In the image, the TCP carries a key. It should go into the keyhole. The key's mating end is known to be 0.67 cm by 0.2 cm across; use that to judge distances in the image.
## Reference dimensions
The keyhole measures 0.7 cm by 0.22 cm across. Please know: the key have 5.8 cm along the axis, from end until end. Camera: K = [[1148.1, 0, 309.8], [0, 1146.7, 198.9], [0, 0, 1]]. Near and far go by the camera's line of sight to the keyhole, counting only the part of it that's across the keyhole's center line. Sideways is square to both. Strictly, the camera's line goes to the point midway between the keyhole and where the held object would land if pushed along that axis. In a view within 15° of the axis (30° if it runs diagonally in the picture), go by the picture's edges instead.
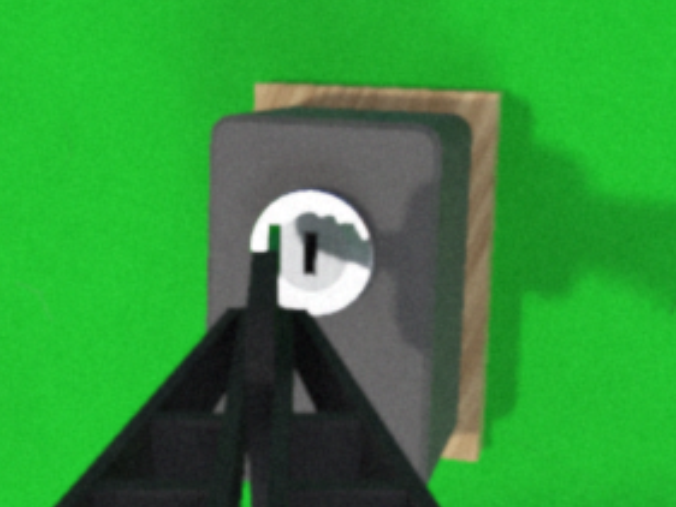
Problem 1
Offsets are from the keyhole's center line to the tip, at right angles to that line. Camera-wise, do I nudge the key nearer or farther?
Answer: nearer

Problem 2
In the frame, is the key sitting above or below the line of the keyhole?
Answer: Above

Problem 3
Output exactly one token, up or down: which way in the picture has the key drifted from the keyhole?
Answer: up

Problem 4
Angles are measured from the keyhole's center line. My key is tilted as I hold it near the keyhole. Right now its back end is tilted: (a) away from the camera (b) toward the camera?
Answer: b

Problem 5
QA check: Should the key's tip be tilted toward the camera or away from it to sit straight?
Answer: The tip should be tilted 7° toward the camera.

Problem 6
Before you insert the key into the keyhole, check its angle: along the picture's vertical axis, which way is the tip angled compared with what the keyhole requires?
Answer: Up
